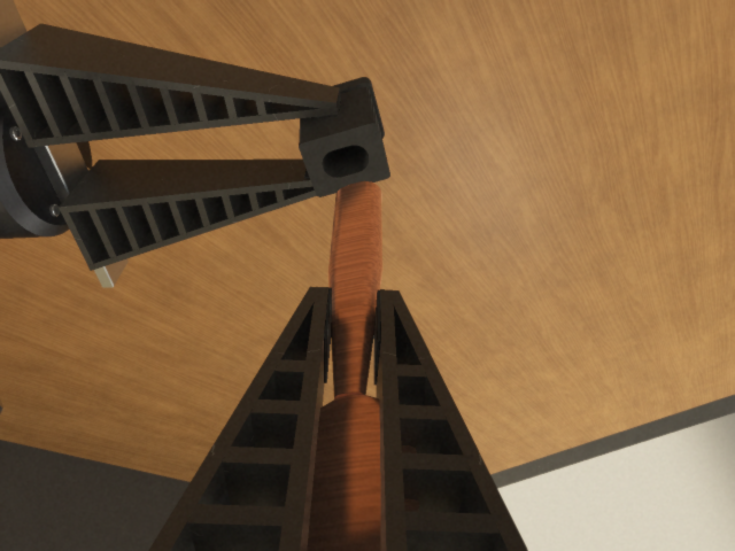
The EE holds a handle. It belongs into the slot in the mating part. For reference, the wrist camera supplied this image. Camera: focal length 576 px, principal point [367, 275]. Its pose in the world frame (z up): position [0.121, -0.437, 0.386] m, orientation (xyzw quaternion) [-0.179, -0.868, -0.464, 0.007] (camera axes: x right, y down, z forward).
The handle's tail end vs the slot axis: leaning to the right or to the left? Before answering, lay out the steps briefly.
Leading end at [358, 189]
50 mm back along its center line: [354, 290]
If it were straight, that would be at [371, 285]
The difference has a component of 17.4 px to the left
At about 3.91 px/mm, that's 17.4 / 3.91 = 4.5 mm
Its tail end leans asin(4.5 / 50) = 5° that way, so its leading end points to the right
Answer: left

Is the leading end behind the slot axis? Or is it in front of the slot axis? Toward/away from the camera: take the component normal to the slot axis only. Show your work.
Leading end at [358, 189], slot at [345, 161]
Gap along the axis ≈ 25.7 mm
Pushed straight in, it lands at [354, 154]
Its miss has a component of 6.2 px toward the viewer
Scale that way ≈ 2.54 px/mm
Offset = 6.2 / 2.54 = 2.4 mm
Answer: in front

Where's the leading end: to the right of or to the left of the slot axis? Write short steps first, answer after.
Leading end at [358, 189], slot at [345, 161]
Gap along the axis ≈ 25.7 mm
Pushed straight in, it lands at [354, 154]
Its miss has a component of 9.3 px to the right
Scale that way ≈ 2.77 px/mm
Offset = 9.3 / 2.77 = 3.4 mm
Answer: right

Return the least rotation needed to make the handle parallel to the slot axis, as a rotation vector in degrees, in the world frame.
[0, -5, -2]

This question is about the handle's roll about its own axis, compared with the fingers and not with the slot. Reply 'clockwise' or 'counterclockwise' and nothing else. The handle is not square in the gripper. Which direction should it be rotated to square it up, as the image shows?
clockwise

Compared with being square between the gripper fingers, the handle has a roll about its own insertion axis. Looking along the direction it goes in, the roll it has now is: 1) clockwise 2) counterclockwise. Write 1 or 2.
2

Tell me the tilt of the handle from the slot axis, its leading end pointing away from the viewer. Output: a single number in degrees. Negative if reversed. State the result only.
-1

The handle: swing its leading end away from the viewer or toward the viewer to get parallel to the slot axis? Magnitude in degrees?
away, 1 degree

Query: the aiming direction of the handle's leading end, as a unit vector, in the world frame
[-0.09, 0.31, -0.95]

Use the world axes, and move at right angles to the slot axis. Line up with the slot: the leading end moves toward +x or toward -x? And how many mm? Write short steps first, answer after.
Move to the right ≈ -3.3 mm, along [-0.97, 0.25, 0.08]
Move away from the viewer ≈ 2.5 mm, along [0.26, 0.92, 0.30]
x: -3.3 × -0.97 + 2.5 × 0.26 = 3.9 mm
Answer: +x, 3.9 mm

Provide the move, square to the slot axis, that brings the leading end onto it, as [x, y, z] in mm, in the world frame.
[3.9, 1.4, 0.5]

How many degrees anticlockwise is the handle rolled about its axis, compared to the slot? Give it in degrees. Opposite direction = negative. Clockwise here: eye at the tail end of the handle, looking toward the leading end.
1

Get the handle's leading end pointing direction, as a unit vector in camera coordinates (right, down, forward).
[0.01, -0.63, 0.77]

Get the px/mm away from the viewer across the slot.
2.5
